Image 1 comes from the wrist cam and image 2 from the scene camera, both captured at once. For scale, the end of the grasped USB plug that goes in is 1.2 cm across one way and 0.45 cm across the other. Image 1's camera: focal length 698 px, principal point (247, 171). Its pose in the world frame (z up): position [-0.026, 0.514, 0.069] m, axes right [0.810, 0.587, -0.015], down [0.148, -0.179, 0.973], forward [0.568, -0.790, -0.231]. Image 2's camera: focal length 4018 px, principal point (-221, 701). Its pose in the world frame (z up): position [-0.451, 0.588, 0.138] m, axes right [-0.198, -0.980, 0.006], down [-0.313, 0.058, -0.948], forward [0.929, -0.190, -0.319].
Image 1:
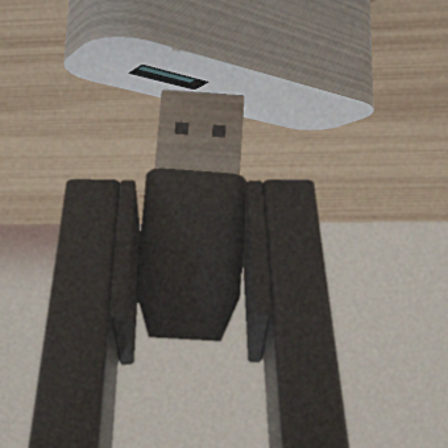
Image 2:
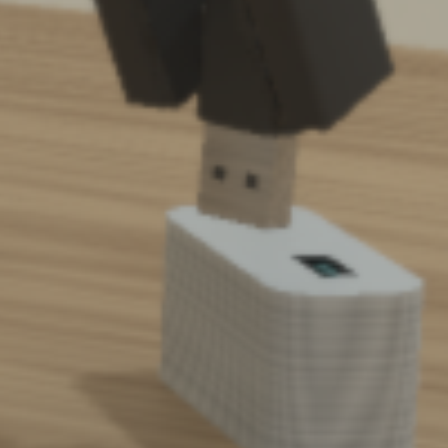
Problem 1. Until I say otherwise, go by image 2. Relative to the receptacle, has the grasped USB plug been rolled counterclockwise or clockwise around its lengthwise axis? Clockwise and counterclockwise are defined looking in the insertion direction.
Counterclockwise
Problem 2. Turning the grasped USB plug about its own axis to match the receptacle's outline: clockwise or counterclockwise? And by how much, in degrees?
Clockwise, 31°
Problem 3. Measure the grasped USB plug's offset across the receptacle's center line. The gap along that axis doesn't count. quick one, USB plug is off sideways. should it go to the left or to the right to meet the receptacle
to the right
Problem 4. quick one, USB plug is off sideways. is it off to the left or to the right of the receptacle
to the left
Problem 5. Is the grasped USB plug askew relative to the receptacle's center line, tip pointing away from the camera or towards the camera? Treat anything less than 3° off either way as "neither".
neither
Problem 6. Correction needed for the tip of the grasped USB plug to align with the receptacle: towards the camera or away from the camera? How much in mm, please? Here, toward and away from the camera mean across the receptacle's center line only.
Away, 4.1 mm
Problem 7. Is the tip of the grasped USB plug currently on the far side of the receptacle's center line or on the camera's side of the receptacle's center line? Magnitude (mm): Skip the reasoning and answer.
Camera's side, 4.1 mm
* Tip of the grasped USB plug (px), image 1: (203, 96)
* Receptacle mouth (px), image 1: (169, 77)
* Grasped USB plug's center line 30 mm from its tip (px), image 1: (187, 304)
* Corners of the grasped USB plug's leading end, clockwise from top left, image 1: (161, 88), (244, 94), (242, 104), (162, 97)
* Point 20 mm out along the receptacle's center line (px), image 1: (164, 199)
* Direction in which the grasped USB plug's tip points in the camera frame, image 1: [0.06, -0.98, 0.21]
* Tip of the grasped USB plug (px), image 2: (243, 220)
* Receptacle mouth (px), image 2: (324, 265)
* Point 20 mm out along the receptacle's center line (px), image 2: (332, 109)
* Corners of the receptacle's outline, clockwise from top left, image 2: (290, 256), (327, 254), (360, 275), (321, 277)
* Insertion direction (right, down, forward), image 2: [-0.01, 0.95, 0.32]
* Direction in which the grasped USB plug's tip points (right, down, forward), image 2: [-0.05, 0.94, 0.33]
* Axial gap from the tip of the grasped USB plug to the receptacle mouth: 6.4 mm
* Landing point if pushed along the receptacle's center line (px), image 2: (240, 269)
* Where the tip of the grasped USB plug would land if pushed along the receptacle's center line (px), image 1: (204, 55)
